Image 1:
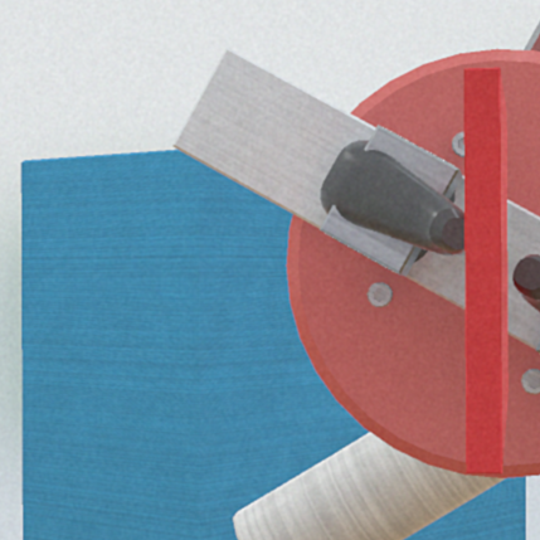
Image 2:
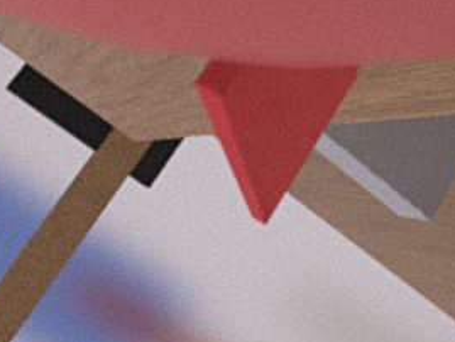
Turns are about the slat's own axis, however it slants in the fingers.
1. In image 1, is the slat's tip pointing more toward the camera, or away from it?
toward
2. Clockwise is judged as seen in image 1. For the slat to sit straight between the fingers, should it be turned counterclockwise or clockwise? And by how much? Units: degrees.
clockwise, 29 degrees
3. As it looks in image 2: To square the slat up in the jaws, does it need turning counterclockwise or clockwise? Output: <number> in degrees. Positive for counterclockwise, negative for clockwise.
29
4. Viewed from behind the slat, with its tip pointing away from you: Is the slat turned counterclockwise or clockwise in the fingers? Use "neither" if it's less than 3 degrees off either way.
clockwise
